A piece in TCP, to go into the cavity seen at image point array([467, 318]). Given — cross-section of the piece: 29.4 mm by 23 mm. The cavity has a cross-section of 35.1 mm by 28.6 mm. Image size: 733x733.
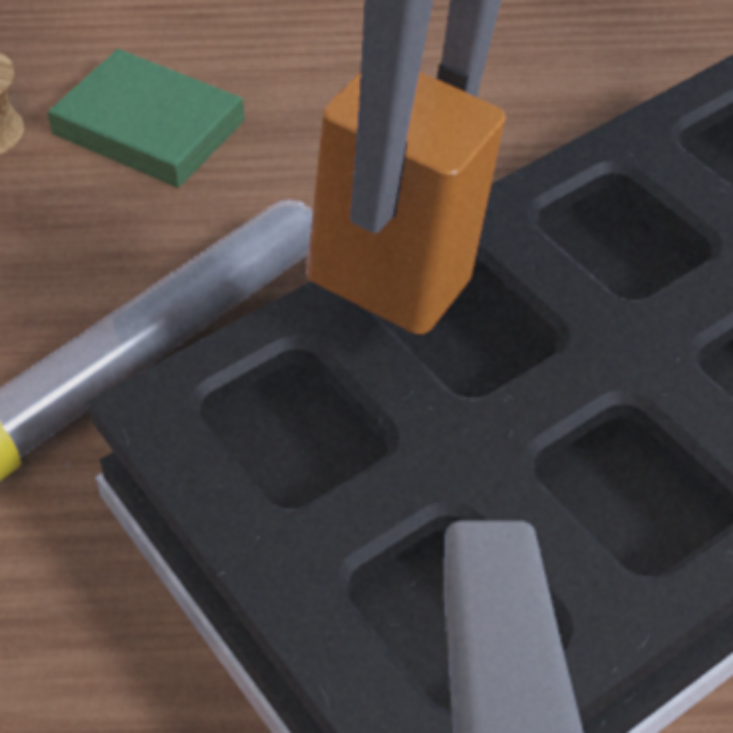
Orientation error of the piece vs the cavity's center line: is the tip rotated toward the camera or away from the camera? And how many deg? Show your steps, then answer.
If it were straight, the piece would be seen about 43° from end-on
It's seen about 44° from end-on
Its upper end leans 44 - 43 = 1° away from the camera, so its tip points toward the camera
So: 1° toward

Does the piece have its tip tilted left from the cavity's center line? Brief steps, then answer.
Tip at [388, 274]
30 mm back along its center line: [405, 169]
If it were straight, that would be at [389, 170]
The difference has a component of 16.3 px right
At about 5.12 px/mm, that's 16.3 / 5.12 = 3.2 mm
Its upper end leans asin(3.2 / 30) = 6° that way, so its tip points left
So: yes

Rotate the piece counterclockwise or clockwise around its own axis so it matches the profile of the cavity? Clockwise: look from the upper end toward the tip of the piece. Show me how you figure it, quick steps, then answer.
Across its tip, its midline runs from [330, 245] to [448, 304]
Matched to the cavity, that would run from [348, 232] to [430, 318]
So it's rolled about 23° counterclockwise
So: clockwise

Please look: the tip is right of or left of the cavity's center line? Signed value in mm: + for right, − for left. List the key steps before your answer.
Tip at [388, 274], cavity at [467, 318]
Gap along the axis ≈ 15.0 mm
Pushed straight in, it lands at [388, 321]
Its miss has a component of 79.3 px left
Scale that way ≈ 4.63 px/mm
Offset = 79.3 / 4.63 = 17.1 mm
So: -17.1

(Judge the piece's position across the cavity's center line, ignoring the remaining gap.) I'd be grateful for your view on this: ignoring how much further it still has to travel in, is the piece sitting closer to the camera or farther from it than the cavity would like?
closer

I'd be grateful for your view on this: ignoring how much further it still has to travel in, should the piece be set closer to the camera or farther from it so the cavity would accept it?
farther
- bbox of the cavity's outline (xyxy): [366, 242, 572, 401]
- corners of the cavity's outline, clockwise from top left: [366, 299], [468, 242], [572, 338], [467, 401]
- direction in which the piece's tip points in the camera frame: [-0.09, 0.72, 0.69]
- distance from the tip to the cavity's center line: 17.2 mm
